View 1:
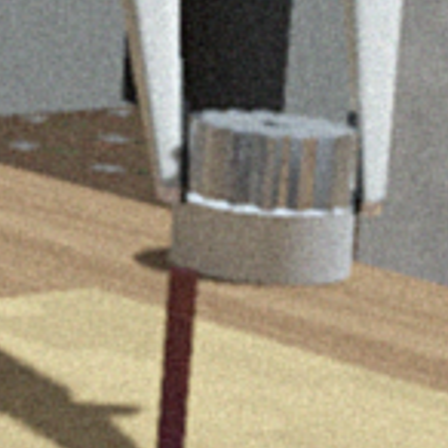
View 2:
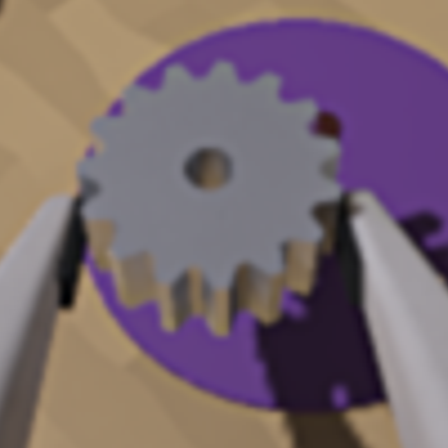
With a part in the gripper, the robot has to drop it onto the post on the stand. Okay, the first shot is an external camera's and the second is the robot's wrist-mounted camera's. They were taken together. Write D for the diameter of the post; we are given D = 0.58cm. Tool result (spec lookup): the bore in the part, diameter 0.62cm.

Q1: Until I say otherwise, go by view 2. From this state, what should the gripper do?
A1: Move the part 15.2 mm to the right and 24.2 mm further from the camera. Then guide it straight on.
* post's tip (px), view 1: [183, 269]
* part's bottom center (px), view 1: [269, 197]
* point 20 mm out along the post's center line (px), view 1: [191, 165]
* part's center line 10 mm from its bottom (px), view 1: [273, 147]
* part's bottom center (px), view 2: [211, 223]
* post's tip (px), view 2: [323, 126]
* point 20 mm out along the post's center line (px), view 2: [333, 46]
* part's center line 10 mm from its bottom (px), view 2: [209, 186]
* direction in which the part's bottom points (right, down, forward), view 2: [0.00, 0.66, 0.75]
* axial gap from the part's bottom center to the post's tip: 10.9 mm
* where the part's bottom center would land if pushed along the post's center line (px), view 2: [212, 259]
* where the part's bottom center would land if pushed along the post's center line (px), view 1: [264, 251]
